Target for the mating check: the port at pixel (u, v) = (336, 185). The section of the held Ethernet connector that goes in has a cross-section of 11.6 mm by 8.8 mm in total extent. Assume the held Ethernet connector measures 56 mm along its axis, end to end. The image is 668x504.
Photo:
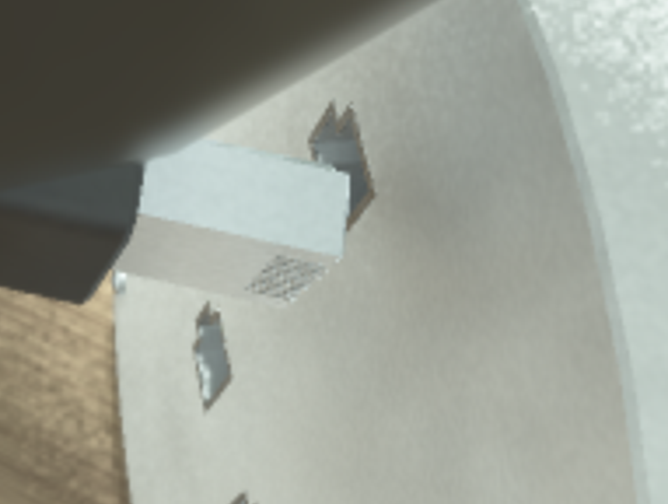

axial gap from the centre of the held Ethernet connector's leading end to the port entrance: 8 mm
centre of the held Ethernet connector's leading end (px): [318, 244]
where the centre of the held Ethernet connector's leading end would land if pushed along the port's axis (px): [424, 237]
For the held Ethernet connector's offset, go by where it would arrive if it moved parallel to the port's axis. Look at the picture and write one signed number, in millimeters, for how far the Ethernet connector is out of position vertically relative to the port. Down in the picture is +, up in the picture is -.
+5 mm
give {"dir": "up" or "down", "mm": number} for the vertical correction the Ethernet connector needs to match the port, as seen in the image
{"dir": "up", "mm": 5}
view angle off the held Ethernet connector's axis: 74°
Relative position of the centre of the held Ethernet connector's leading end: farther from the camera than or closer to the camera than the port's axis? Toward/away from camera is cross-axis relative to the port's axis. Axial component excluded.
closer
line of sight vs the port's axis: 69°
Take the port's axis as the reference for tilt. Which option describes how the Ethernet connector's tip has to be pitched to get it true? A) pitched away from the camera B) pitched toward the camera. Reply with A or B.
A
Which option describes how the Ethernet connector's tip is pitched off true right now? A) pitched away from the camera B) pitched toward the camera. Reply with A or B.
B
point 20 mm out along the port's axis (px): [107, 201]
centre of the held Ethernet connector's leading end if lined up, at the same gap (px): [245, 191]
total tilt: 17°
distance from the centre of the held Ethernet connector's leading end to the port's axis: 17 mm
